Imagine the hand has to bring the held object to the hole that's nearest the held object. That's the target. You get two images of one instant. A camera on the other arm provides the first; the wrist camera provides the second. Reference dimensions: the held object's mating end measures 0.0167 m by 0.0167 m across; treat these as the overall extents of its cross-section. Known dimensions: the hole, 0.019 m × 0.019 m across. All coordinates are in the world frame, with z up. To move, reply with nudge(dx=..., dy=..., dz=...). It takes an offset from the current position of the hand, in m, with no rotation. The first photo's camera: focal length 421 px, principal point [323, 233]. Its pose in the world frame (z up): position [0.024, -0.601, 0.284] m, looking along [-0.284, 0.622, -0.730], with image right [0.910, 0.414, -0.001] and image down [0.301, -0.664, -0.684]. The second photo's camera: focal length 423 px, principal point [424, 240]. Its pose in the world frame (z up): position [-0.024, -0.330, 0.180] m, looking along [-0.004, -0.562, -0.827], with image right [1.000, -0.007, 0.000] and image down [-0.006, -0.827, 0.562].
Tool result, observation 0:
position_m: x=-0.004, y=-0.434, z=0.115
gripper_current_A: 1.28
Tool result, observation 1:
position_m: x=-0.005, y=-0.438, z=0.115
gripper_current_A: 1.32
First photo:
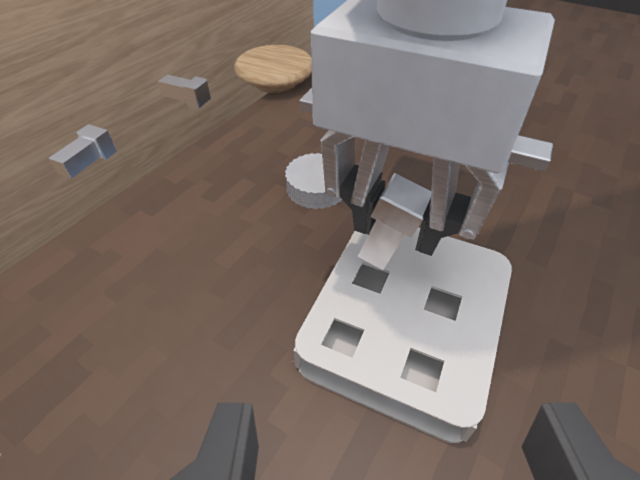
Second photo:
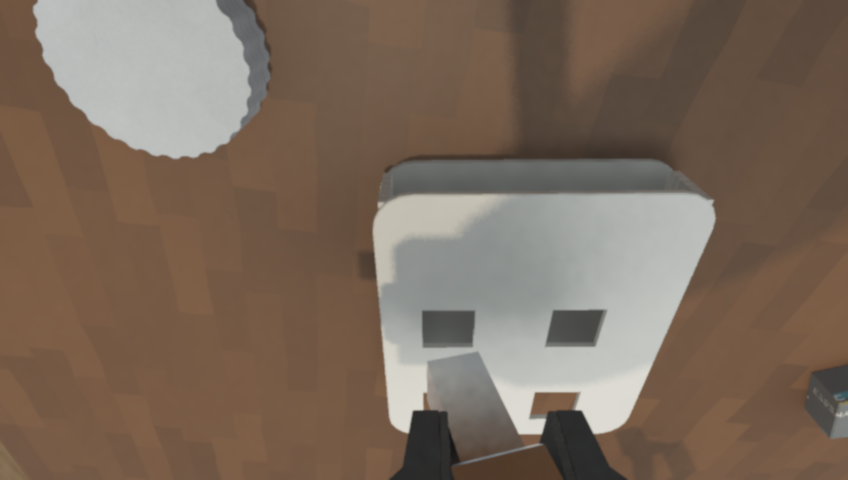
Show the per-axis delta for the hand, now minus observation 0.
x=-0.001, y=-0.004, z=0.000
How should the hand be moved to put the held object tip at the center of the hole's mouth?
nudge(dx=0.000, dy=-0.002, dz=-0.021)
